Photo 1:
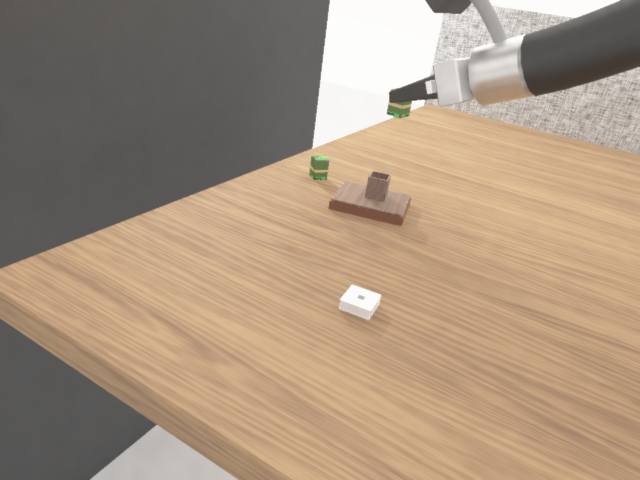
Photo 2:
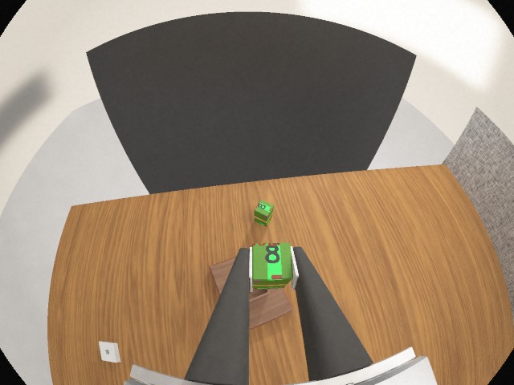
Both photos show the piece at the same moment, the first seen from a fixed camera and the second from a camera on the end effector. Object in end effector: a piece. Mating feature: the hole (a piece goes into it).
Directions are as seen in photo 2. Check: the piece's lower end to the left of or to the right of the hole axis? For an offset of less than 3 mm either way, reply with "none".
right

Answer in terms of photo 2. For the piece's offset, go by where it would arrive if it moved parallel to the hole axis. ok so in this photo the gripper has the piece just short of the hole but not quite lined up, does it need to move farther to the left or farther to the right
farther to the left

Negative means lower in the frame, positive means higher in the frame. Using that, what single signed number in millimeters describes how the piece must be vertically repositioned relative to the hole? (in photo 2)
+3.5 mm

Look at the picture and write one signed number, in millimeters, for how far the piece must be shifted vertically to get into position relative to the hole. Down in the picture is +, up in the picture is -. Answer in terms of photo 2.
-3.5 mm

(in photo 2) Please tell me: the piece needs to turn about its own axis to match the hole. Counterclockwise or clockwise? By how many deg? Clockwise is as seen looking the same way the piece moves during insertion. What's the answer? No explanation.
counterclockwise, 23°

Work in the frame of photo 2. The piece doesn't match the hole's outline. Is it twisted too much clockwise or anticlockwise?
clockwise
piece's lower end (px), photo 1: (397, 115)
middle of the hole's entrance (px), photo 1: (379, 175)
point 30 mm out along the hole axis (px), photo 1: (384, 152)
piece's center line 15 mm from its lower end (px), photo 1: (400, 103)
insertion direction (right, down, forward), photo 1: [-0.12, 0.88, 0.47]
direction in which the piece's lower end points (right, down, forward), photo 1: [-0.12, 0.87, 0.47]
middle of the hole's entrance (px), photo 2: (254, 287)
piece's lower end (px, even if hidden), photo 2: (268, 273)
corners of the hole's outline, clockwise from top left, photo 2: (240, 281), (259, 274), (268, 291), (249, 300)
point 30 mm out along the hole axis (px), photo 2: (254, 281)
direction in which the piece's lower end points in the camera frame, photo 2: [-0.01, 0.62, 0.79]
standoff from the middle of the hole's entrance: 76.3 mm
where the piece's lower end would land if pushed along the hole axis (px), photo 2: (262, 290)
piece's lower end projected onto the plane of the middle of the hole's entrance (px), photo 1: (386, 175)

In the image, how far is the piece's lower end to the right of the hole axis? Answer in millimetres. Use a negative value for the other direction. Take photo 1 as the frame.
7.5

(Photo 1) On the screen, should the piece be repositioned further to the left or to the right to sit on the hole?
It should be repositioned further to the left.
